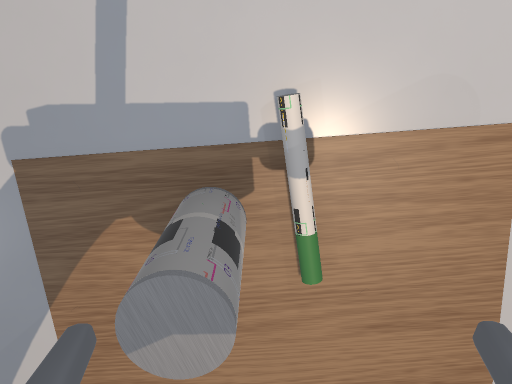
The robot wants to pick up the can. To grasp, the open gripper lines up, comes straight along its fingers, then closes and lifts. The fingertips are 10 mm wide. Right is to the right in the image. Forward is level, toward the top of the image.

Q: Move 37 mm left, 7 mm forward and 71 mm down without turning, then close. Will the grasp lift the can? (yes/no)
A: no

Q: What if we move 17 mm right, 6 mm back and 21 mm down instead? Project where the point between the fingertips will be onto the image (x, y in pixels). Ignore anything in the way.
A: (330, 308)

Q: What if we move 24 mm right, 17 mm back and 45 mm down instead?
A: (335, 297)

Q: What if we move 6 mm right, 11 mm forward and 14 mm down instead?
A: (300, 273)
